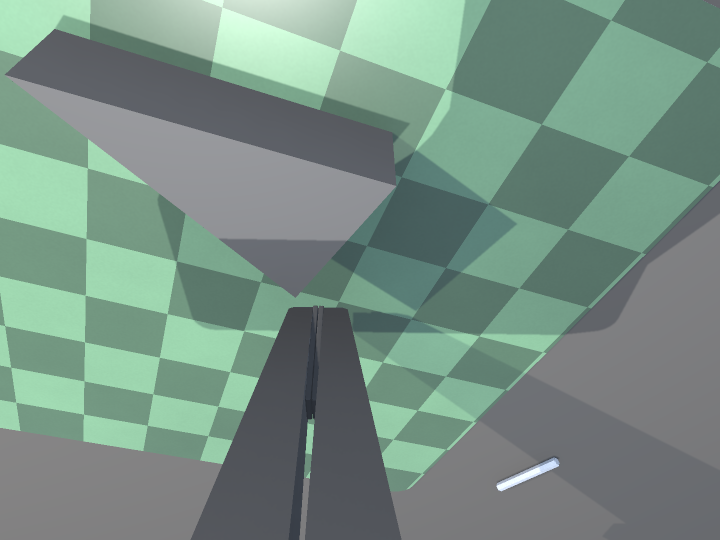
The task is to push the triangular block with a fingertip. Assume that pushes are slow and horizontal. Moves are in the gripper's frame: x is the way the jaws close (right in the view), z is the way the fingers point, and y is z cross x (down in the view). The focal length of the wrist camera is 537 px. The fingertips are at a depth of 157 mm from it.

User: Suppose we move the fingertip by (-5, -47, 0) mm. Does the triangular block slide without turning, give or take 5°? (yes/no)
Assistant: no
